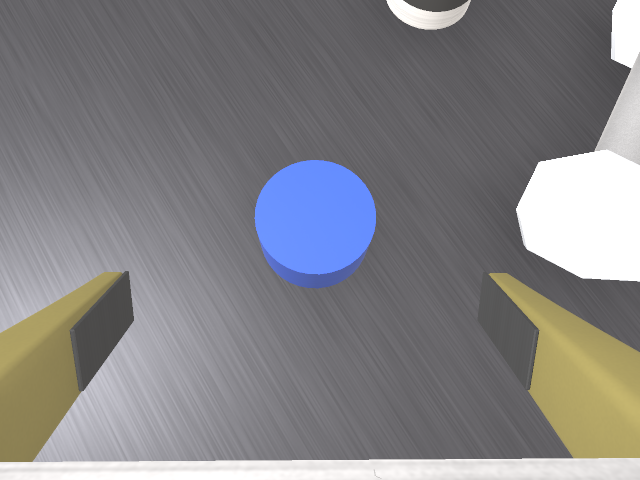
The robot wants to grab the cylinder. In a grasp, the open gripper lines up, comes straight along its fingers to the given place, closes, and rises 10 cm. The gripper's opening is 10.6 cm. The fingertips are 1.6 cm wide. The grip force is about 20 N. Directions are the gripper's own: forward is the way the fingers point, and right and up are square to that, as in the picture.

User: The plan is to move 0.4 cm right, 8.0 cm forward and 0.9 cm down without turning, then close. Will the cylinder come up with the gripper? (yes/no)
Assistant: no
